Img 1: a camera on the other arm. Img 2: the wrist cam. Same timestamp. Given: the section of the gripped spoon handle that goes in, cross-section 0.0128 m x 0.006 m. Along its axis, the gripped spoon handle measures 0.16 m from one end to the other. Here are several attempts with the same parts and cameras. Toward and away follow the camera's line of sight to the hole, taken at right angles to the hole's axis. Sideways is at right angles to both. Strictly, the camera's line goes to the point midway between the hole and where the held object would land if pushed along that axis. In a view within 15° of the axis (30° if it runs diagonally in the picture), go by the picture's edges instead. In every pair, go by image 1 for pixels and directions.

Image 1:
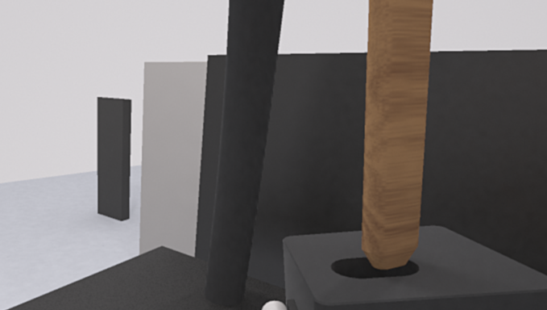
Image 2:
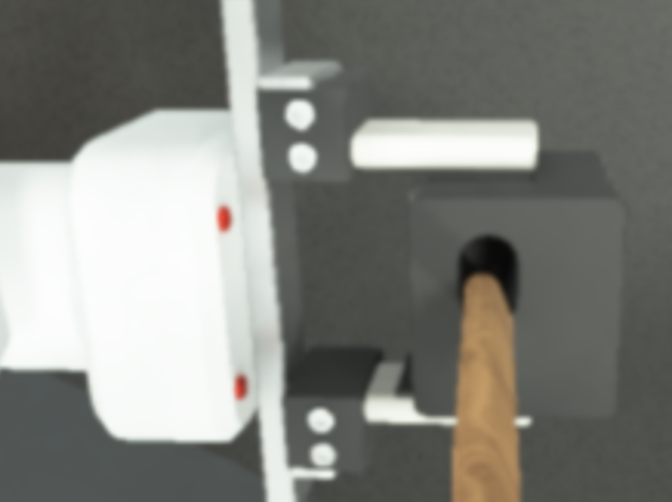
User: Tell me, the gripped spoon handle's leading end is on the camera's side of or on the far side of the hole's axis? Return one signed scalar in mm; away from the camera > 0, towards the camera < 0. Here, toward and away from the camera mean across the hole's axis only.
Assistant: 1.4
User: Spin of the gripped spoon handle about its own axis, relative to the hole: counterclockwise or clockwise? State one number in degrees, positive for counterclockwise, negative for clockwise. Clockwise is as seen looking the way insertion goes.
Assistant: 21.4
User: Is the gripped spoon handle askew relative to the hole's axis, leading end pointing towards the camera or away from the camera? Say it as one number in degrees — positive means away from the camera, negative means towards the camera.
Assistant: 0.0
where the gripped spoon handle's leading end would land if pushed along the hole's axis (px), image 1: [388, 265]

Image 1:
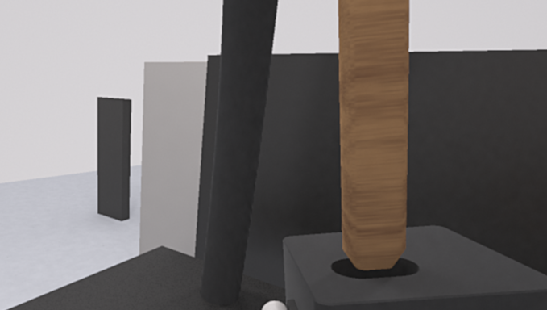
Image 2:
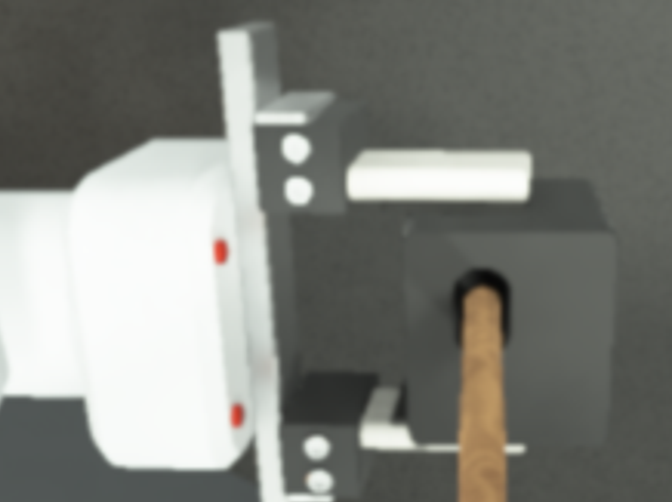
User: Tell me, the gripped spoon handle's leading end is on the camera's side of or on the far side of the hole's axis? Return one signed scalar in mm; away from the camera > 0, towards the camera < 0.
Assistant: 0.0
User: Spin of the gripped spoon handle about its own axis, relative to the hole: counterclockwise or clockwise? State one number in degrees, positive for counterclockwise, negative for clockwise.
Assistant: 0.0
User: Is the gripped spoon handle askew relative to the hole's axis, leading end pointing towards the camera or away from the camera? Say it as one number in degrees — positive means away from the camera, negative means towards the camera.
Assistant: 0.0
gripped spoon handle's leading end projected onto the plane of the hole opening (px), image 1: [373, 266]

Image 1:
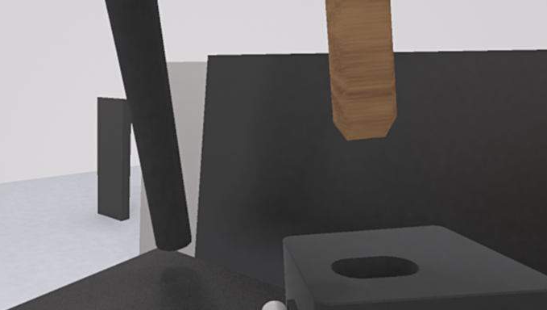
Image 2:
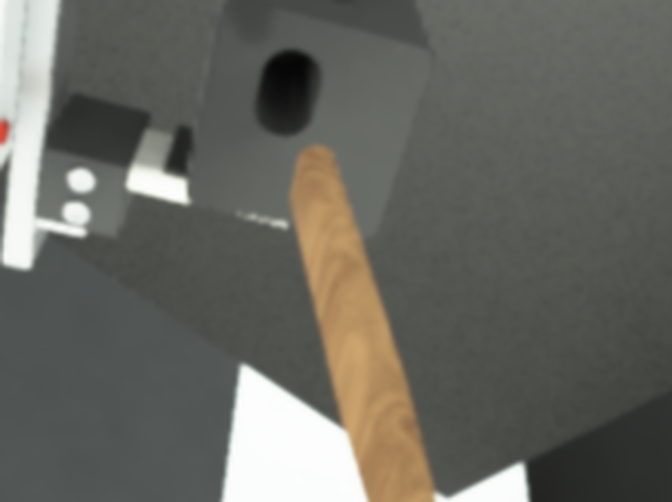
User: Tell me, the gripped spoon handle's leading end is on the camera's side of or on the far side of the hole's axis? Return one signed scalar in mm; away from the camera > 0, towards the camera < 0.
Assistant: 2.9
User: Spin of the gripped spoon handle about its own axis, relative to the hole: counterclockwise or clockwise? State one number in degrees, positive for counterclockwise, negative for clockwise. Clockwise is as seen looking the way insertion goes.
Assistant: 3.1
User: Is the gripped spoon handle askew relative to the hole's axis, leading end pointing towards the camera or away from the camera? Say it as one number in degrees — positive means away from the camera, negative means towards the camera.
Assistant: -5.7
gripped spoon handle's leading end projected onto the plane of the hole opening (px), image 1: [366, 261]

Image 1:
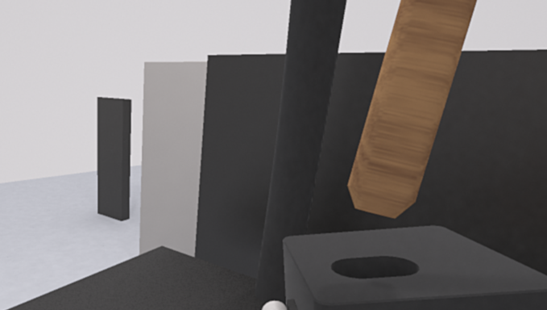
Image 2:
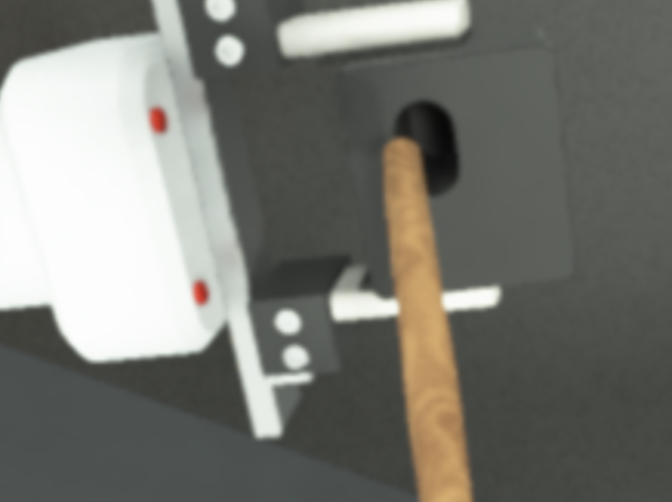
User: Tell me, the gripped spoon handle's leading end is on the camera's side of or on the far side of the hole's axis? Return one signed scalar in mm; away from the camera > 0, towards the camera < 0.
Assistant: -3.9
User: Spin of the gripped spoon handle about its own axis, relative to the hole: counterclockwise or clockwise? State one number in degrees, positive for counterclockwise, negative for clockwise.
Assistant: -7.2
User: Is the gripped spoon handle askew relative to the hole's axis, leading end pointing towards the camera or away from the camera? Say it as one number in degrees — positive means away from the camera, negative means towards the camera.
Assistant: -12.2
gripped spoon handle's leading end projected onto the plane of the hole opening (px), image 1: [374, 274]

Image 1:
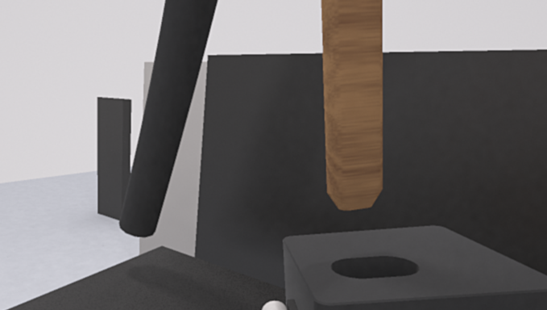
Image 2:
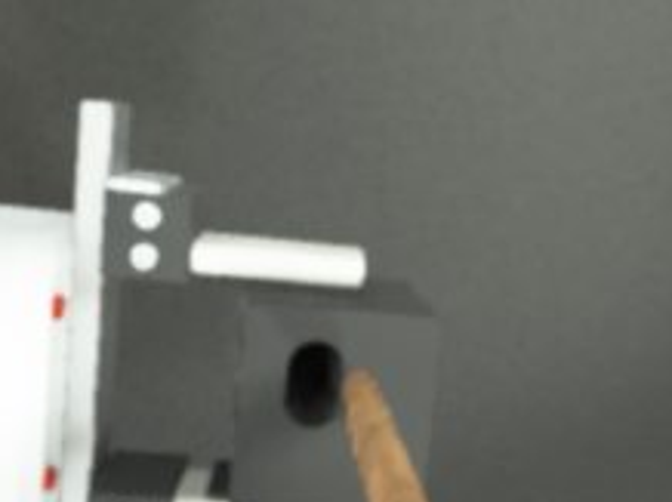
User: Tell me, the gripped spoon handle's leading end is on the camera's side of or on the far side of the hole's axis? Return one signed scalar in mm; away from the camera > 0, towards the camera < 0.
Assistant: 6.8
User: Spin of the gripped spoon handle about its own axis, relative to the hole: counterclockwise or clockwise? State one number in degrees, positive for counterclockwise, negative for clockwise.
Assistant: 11.8
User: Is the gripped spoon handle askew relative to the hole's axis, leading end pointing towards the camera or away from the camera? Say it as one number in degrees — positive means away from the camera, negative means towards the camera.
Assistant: 0.3
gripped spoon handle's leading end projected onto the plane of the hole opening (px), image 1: [355, 254]
